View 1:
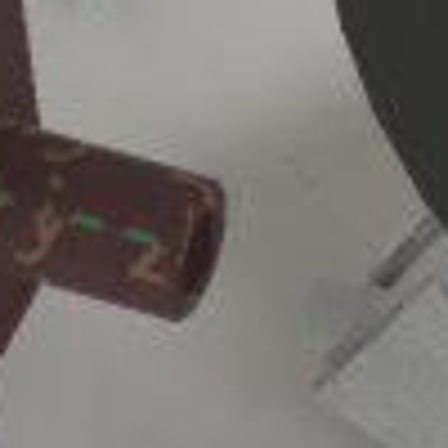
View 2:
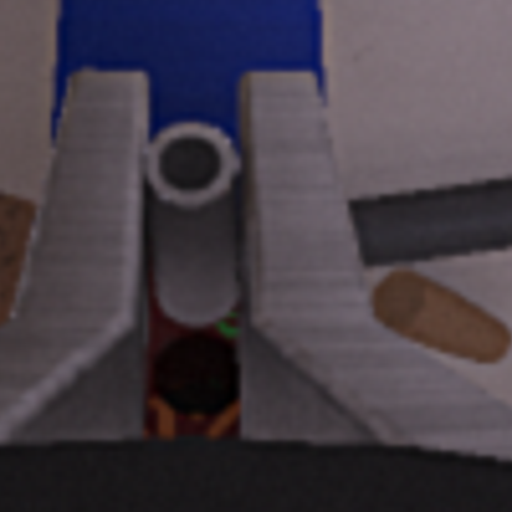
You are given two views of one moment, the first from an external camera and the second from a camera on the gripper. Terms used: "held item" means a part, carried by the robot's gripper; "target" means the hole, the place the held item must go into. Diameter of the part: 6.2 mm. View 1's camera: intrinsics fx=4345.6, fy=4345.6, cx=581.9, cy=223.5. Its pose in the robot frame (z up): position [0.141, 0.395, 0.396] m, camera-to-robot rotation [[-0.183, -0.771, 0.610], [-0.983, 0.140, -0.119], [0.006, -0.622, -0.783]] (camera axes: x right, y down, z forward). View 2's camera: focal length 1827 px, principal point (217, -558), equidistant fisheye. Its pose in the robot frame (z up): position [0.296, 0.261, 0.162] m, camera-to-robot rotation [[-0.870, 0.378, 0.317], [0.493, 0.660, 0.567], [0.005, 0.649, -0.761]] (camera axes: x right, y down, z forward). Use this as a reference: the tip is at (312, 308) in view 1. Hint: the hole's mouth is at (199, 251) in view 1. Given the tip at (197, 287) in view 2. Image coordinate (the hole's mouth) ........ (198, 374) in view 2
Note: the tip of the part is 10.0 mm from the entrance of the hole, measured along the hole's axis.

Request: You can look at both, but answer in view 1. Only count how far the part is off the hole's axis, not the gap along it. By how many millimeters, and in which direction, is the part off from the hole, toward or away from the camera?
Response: 2.9 mm away from the camera
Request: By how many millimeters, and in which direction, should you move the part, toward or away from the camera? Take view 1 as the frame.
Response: 2.9 mm toward the camera
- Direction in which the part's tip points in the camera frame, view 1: [-0.95, -0.24, 0.20]
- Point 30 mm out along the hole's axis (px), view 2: (200, 218)
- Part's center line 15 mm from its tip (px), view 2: (192, 207)
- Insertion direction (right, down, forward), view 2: [-0.01, 0.76, 0.65]
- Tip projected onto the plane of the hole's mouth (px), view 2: (196, 334)
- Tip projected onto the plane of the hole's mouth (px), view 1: (202, 276)
